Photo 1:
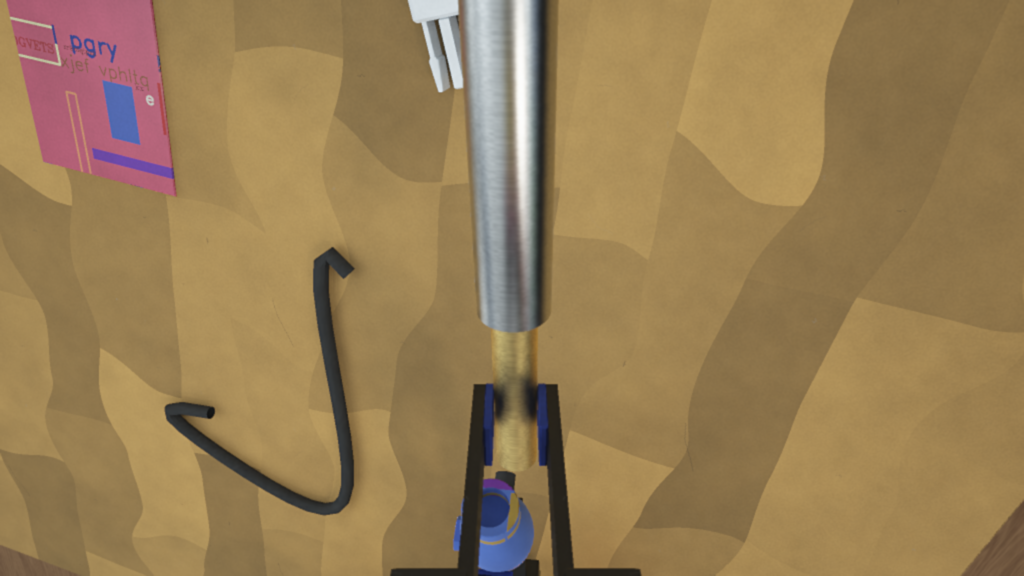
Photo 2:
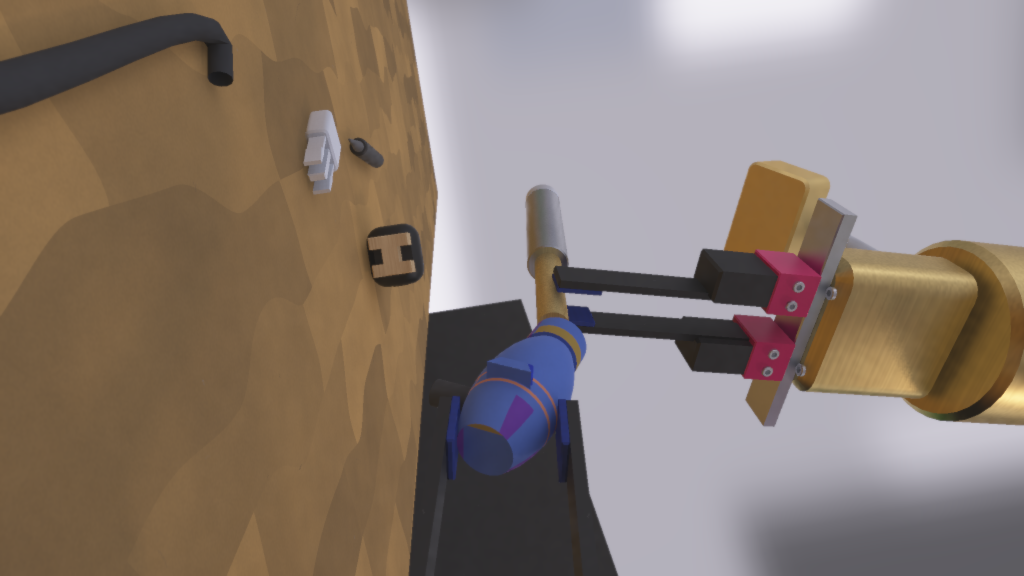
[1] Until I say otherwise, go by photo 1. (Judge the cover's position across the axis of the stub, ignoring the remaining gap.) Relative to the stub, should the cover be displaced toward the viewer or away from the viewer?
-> Toward the viewer
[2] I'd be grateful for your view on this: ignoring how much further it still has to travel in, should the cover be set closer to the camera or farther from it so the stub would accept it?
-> closer
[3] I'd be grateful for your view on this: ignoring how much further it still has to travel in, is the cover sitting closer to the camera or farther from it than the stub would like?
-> farther
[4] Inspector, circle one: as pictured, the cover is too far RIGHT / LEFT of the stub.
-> Left
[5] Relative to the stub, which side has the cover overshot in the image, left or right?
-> Left
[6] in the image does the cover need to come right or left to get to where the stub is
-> right
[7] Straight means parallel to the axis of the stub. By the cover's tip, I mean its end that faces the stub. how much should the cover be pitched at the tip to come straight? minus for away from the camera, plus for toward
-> -21.7°
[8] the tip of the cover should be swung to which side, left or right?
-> right
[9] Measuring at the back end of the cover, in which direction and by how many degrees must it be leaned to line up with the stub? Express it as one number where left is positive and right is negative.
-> +2.7°
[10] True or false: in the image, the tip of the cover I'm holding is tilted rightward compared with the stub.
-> False
